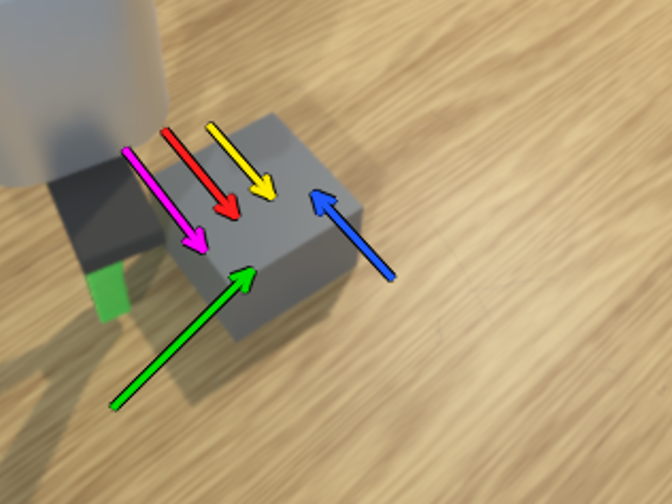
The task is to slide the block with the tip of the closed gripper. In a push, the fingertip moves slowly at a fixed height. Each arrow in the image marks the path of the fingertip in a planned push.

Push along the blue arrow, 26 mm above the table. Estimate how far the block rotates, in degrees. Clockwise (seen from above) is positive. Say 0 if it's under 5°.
-28
